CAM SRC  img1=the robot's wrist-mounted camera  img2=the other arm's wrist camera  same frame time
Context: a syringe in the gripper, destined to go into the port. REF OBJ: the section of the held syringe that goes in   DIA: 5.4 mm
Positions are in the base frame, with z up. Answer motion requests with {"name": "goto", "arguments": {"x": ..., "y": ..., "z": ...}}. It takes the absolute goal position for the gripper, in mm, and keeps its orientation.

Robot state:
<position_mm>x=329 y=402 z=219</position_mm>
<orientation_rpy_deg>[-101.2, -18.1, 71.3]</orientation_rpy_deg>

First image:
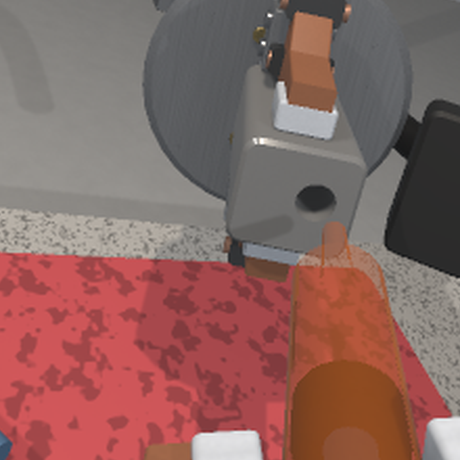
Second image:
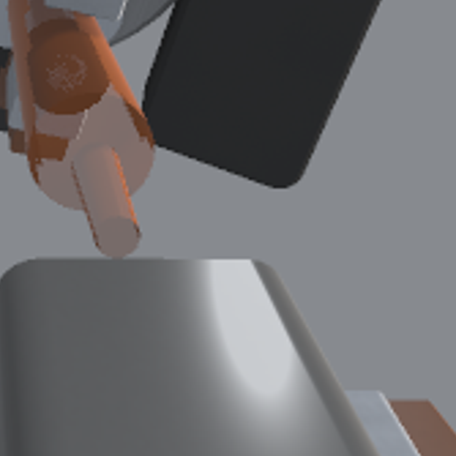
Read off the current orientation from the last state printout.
[-101.2, -18.1, 71.3]

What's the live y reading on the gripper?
402 mm
